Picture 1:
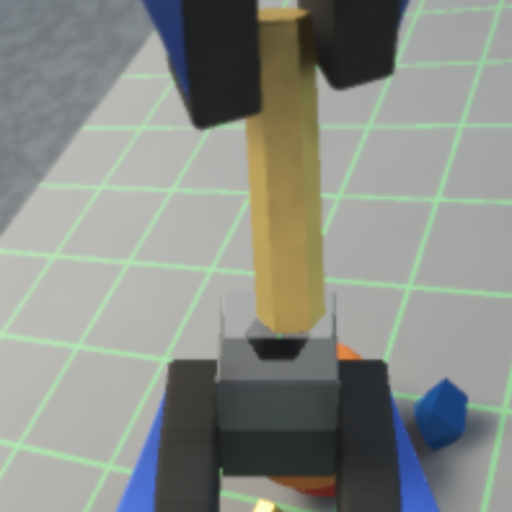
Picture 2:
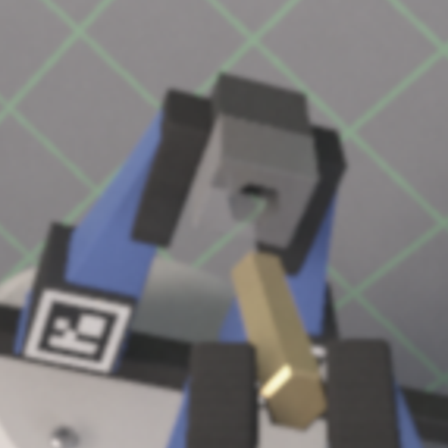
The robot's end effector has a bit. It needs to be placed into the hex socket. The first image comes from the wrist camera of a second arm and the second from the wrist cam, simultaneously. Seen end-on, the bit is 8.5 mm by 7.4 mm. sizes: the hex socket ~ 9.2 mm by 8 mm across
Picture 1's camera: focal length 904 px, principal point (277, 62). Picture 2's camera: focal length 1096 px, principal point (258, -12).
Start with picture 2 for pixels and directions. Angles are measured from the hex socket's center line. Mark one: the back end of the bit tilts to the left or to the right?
right
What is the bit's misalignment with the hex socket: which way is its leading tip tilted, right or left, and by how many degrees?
Left, 6 degrees
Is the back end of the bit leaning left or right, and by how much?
Right, 6°
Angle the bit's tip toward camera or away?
toward
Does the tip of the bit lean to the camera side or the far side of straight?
It leans to the far side, by 22°.
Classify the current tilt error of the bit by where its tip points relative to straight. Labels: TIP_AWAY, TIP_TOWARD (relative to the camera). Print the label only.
TIP_AWAY
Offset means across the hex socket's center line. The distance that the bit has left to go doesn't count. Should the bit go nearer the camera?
Yes
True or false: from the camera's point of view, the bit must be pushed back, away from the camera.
False
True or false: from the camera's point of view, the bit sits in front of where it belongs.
False
